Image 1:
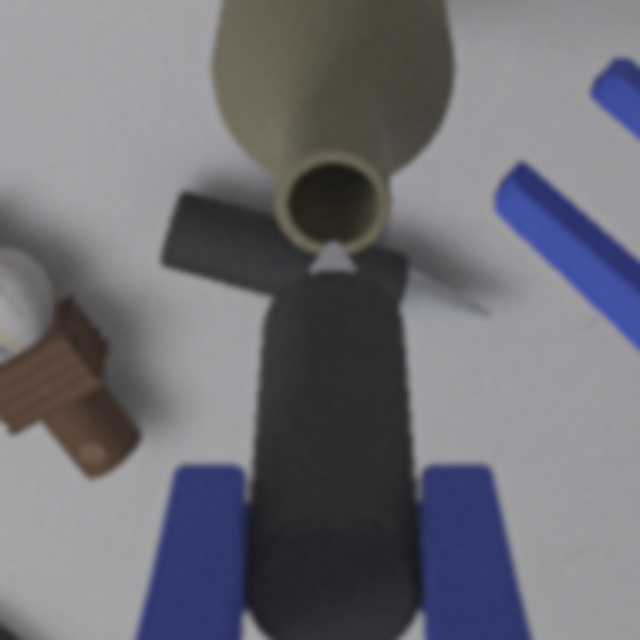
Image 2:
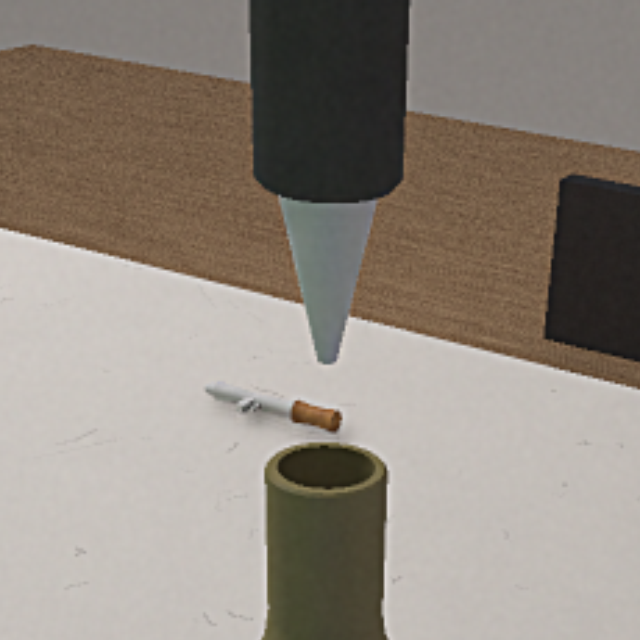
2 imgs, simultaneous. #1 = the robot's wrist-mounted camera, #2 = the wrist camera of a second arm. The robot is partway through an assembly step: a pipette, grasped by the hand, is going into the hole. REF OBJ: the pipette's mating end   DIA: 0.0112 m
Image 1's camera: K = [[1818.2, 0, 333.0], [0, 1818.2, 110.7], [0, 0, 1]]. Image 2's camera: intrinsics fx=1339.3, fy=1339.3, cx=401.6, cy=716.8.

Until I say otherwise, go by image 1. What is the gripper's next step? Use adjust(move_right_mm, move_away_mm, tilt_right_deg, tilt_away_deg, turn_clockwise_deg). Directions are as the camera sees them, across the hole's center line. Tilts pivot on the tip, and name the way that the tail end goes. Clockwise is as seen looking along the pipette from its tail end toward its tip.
adjust(0.0, 0.0, 0, 0, 0)
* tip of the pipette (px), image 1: (333, 250)
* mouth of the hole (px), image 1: (333, 204)
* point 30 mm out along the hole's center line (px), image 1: (333, 316)
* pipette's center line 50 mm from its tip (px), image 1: (333, 483)
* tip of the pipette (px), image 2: (327, 360)
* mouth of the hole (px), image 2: (326, 466)
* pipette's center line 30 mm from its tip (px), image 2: (329, 78)
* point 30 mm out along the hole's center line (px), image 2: (328, 212)
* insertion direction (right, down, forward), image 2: [-0.04, 0.81, 0.59]
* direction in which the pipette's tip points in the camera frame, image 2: [-0.04, 0.81, 0.59]
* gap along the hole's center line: 13.4 mm
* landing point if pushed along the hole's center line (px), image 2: (326, 466)
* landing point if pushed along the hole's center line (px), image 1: (333, 204)
